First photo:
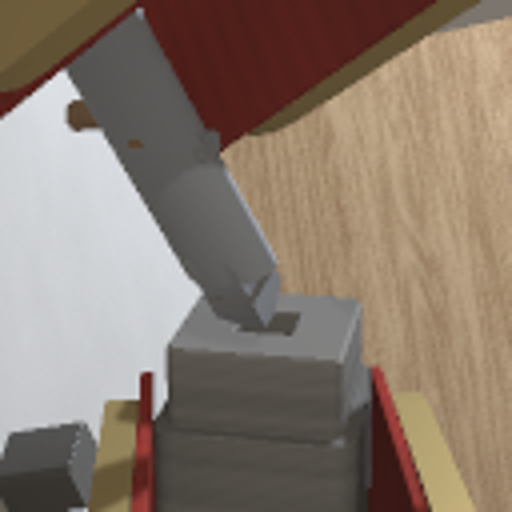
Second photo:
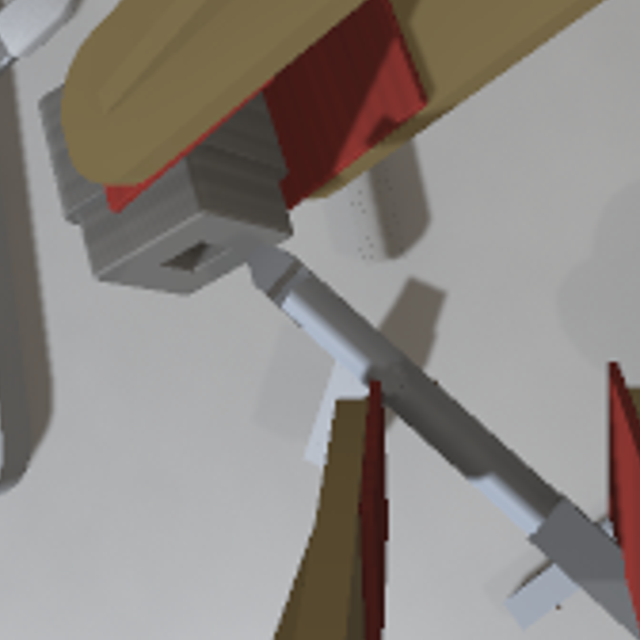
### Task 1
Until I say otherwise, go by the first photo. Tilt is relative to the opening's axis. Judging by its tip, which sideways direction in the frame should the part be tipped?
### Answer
Left
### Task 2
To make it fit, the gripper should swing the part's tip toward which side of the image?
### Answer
Left
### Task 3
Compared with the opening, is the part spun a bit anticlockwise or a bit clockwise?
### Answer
clockwise
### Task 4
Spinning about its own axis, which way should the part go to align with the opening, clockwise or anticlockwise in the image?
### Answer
It should go anticlockwise.
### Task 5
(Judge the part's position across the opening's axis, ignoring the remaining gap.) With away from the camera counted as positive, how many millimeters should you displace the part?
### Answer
8.3 mm
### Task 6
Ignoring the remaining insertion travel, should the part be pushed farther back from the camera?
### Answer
Yes.
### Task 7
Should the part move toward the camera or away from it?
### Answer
away
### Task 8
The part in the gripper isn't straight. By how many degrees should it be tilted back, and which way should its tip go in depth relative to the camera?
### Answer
20°, tip toward the camera
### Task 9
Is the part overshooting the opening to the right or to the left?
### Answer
left
